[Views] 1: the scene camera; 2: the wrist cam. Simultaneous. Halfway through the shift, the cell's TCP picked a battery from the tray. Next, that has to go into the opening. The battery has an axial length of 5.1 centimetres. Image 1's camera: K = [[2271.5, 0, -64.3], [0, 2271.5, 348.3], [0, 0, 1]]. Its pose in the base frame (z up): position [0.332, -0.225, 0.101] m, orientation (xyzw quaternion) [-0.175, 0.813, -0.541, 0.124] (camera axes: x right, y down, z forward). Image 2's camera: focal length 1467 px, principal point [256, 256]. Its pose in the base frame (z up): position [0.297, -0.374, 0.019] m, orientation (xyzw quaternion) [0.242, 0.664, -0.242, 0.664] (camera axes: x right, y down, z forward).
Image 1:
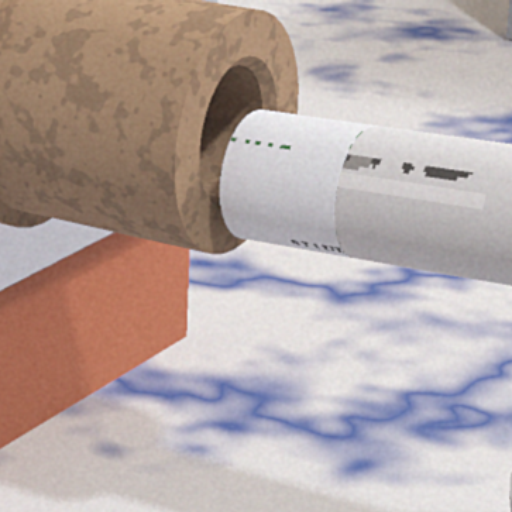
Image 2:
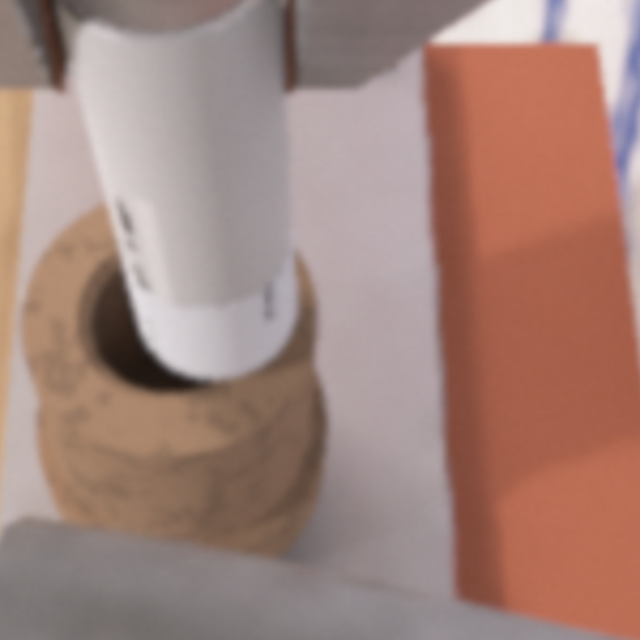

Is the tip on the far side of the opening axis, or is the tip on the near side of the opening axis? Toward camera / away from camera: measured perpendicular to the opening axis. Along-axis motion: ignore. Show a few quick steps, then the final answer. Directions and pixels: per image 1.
Image 1: tip at [249, 174], opening at [239, 133]
Image 2: tip at [217, 307], opening at [169, 315]
Let g be the gap along the axis, d the offset away from image 1's camera, and s the offset downward in image 1
s ≈ 4.2 mm
In image 1 it looks 2.1 mm out along the axis: 0.89 g + 0.46 d = 2.1
In image 2 it looks 0.2 mm out along the axis: 0.44 g + 0.8 d - 0.42 s = 0.2
Solving: g = 1.5 mm, d = 1.6 mm
Answer: Far side
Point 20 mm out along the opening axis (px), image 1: [405, 165]
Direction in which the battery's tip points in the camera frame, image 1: [-0.80, -0.18, 0.57]
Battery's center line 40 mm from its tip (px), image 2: [177, 44]
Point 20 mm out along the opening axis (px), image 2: [156, 205]
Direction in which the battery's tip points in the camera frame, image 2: [0.04, 0.47, 0.88]
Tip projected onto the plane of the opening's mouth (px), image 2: [218, 315]
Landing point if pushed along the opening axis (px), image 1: [237, 171]
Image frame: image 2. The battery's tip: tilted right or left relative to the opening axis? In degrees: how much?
Right, 3°
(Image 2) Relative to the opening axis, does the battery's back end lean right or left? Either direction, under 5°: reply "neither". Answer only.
neither
